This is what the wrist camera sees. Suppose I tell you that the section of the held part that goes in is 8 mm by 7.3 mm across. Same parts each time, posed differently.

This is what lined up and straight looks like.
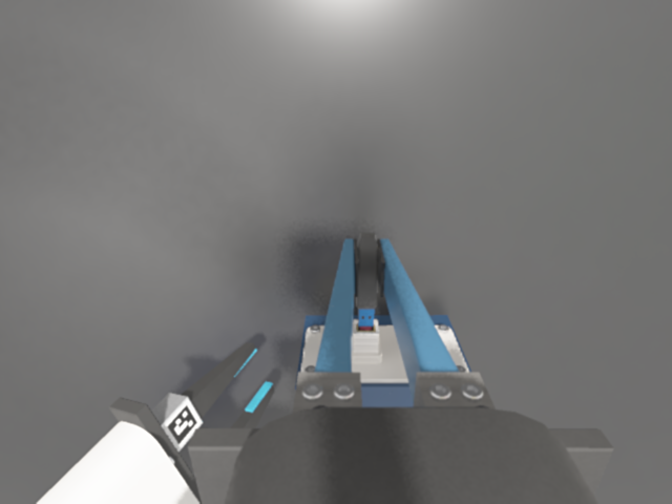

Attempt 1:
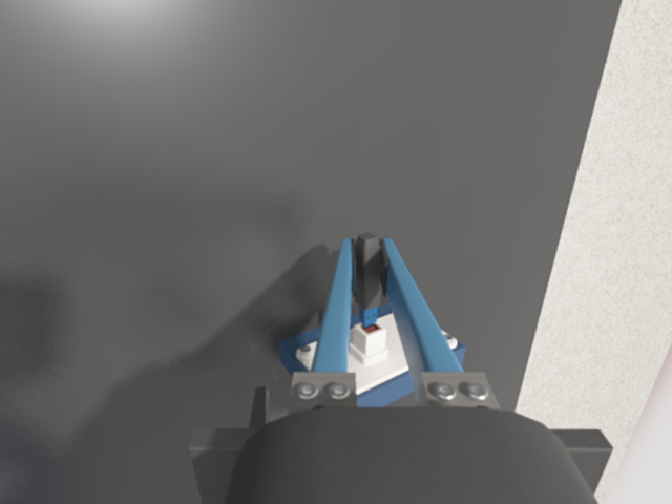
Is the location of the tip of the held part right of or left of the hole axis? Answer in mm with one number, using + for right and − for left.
-1.8
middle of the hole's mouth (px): [370, 327]

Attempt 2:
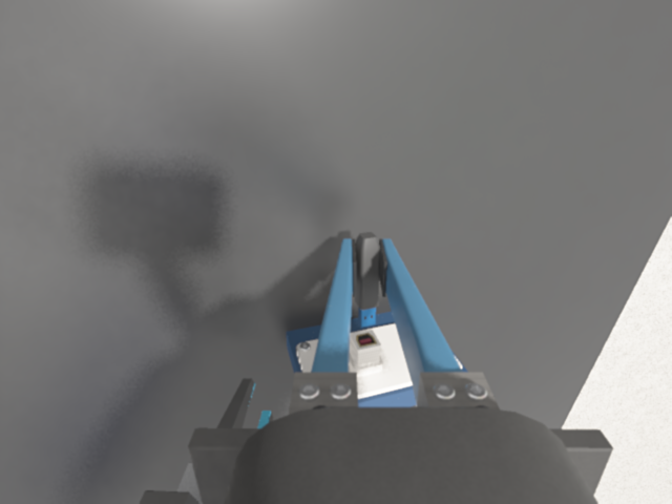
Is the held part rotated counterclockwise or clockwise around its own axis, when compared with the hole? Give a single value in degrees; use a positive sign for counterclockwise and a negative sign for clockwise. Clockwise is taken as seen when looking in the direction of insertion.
1.5
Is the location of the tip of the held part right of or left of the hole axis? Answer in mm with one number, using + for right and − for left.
-0.6
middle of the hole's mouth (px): [365, 339]

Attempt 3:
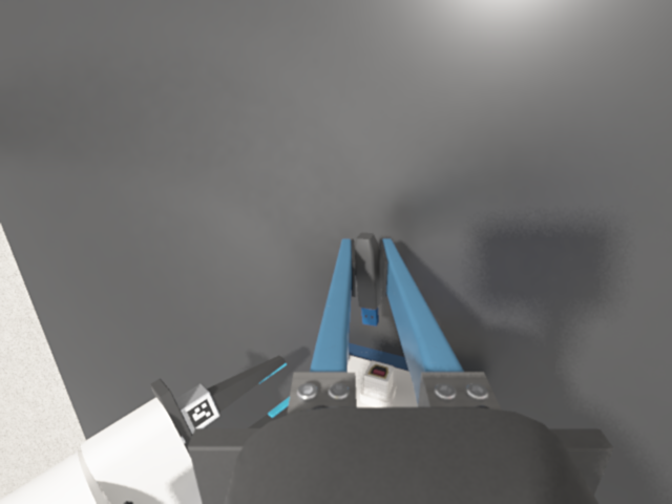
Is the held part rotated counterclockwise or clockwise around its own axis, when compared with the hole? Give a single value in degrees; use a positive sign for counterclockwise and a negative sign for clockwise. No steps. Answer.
-0.5
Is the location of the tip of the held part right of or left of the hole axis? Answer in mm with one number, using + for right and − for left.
-5.1
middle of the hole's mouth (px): [379, 371]

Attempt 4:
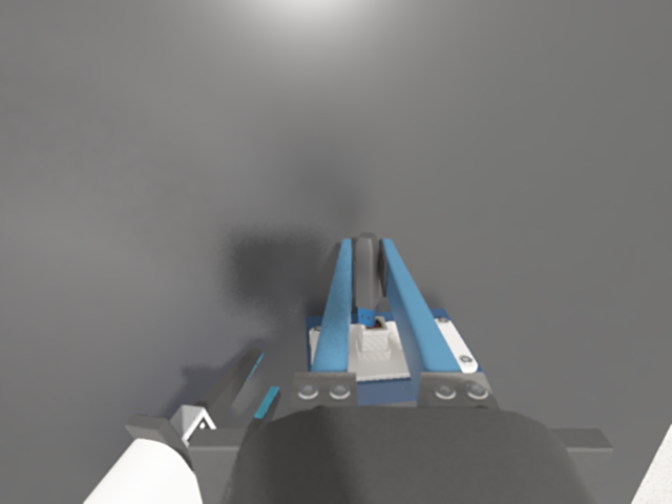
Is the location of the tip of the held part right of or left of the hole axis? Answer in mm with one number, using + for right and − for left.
-3.1
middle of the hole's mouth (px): [373, 323]
